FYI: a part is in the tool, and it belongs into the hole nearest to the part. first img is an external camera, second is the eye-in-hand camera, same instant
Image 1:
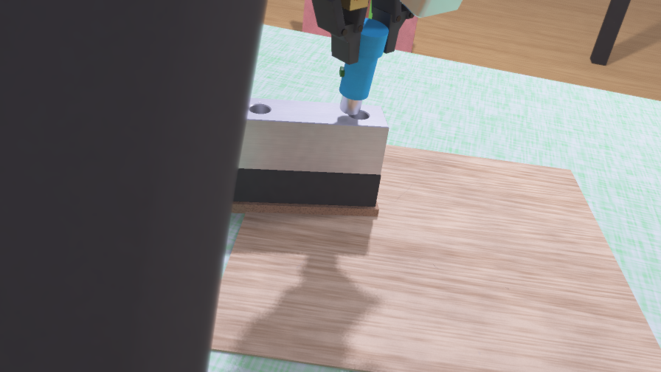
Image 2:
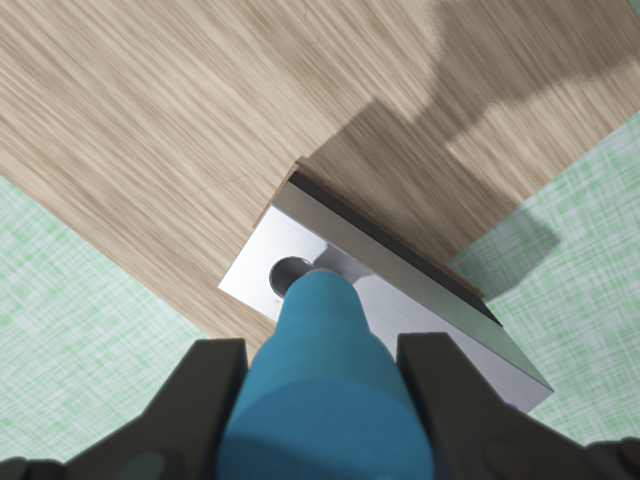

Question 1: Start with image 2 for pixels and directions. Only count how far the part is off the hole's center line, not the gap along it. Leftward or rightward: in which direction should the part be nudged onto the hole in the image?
Leftward
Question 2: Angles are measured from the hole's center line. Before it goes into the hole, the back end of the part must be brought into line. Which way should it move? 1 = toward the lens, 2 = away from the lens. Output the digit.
2
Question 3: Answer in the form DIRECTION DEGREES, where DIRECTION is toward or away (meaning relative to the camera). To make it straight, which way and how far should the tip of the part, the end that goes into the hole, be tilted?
toward 9
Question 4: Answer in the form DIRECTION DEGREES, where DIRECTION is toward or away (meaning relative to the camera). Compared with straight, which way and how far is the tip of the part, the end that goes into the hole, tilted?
away 9
